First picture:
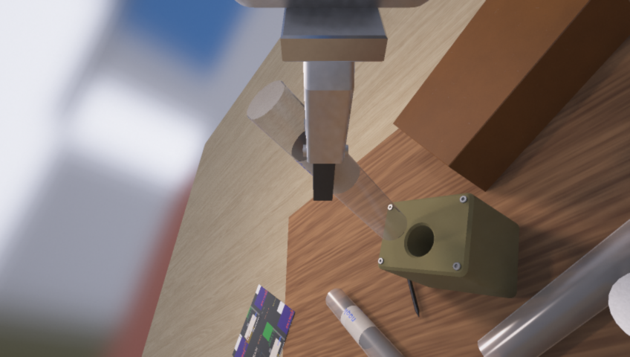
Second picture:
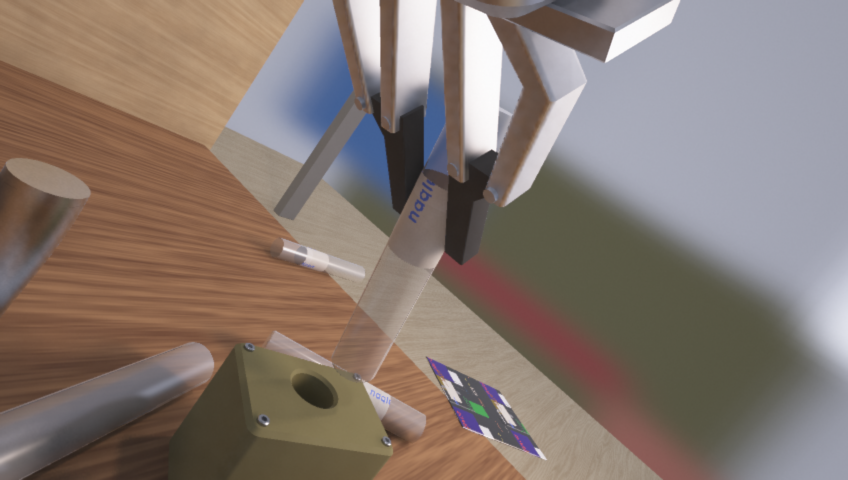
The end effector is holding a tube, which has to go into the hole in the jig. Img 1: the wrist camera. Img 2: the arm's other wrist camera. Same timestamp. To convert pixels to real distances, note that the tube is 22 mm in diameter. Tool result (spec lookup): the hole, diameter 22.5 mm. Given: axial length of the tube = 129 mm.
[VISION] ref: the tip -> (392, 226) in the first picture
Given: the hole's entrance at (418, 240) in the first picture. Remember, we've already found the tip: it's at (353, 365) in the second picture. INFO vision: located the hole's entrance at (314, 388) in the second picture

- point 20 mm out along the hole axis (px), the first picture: (399, 230)
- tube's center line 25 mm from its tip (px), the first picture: (375, 209)
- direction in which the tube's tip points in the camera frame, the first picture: [0.58, 0.52, 0.62]
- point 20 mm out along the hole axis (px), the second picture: (339, 354)
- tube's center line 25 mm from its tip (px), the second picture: (374, 324)
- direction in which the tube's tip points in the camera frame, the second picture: [-0.43, 0.82, 0.37]
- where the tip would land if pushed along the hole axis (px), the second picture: (330, 397)
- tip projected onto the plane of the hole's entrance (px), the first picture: (410, 234)
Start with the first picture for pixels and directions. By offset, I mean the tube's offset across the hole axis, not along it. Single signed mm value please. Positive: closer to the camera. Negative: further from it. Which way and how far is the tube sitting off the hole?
-8
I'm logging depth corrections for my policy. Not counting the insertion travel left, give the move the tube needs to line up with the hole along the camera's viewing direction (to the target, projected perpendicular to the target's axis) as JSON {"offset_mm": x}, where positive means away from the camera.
{"offset_mm": -8}
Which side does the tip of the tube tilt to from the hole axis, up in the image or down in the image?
down
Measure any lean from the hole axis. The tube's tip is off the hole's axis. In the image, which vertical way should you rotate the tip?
Up
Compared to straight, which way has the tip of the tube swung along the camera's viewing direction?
Away from the camera
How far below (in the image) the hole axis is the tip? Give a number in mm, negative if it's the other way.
-1
